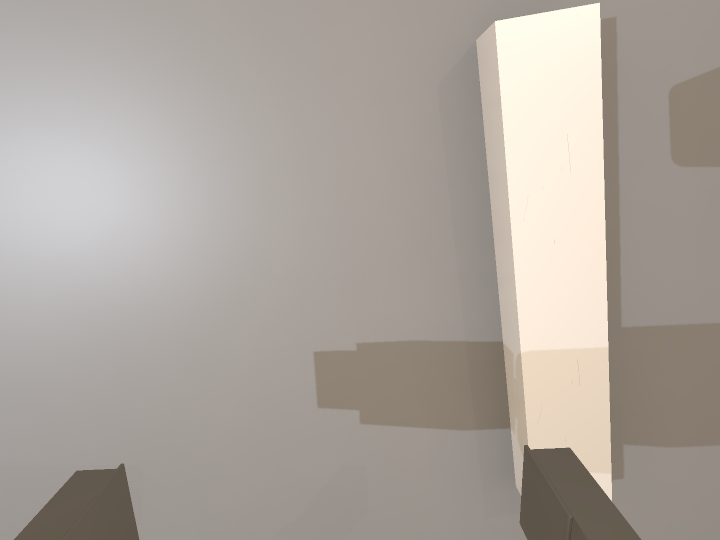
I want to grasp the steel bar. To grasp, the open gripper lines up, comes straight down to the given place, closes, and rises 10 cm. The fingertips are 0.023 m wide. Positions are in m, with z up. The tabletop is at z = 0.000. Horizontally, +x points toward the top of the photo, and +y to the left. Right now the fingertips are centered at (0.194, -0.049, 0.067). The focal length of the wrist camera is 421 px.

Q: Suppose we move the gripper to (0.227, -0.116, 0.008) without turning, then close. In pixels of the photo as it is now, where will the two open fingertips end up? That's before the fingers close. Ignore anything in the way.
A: (385, 302) and (647, 290)

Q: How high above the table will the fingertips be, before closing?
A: 0.008 m

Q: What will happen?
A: It's held firmly, and lifts cleanly.
